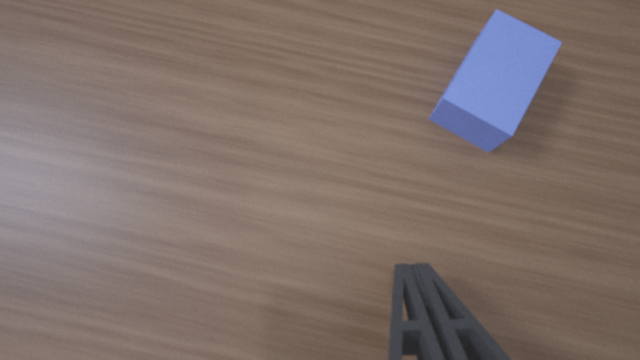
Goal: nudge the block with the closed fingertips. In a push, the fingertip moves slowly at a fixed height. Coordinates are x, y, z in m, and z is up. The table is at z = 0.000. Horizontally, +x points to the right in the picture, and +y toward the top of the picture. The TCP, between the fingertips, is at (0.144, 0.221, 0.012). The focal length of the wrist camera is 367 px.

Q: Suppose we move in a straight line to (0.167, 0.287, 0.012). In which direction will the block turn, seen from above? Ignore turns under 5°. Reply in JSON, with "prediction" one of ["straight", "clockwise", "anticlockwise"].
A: {"prediction": "clockwise"}

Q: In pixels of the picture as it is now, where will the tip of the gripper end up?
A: (466, 71)

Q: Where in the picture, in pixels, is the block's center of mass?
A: (492, 82)

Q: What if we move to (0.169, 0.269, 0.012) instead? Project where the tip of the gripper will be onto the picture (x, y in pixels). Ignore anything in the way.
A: (477, 119)

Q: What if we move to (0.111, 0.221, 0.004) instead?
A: (302, 267)

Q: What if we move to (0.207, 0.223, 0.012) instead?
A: (617, 262)

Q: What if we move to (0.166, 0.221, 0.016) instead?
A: (488, 268)
